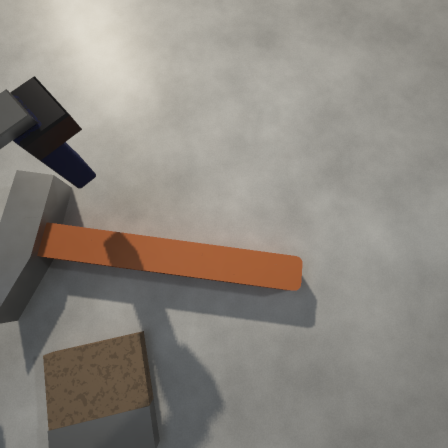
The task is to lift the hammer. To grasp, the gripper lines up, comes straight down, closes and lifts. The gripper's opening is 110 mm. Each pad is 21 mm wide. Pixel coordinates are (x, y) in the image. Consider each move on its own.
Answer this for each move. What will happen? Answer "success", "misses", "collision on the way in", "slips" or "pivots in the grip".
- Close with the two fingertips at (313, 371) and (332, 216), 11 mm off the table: misses
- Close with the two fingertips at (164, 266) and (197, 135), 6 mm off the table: collision on the way in
